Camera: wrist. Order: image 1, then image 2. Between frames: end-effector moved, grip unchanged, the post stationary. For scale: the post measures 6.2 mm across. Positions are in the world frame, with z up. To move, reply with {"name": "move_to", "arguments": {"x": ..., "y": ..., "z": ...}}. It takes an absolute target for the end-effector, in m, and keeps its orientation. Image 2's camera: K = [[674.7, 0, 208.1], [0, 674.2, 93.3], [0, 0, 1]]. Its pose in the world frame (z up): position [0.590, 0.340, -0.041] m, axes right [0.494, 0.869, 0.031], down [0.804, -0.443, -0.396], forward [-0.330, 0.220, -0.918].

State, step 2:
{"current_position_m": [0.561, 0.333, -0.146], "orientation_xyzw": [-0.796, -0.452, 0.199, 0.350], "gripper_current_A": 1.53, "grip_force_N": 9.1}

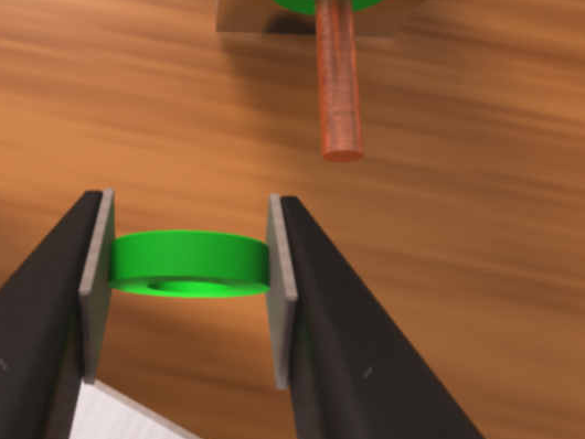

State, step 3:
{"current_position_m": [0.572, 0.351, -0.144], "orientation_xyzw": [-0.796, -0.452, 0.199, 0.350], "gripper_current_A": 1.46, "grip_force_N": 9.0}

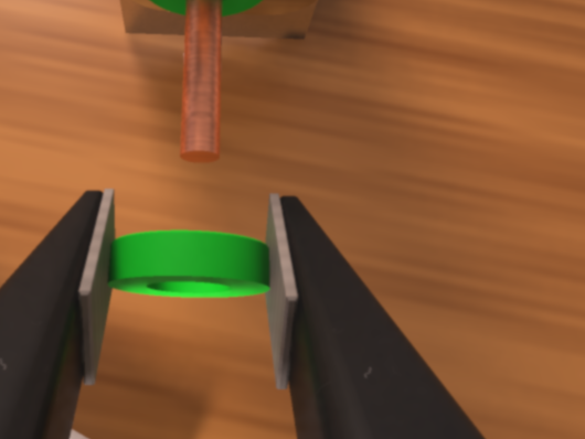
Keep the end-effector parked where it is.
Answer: {"name": "move_to", "arguments": {"x": 0.572, "y": 0.351, "z": -0.144}}

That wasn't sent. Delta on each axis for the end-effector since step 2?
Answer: [0.011, 0.018, 0.002]

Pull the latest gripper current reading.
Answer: 1.46 A
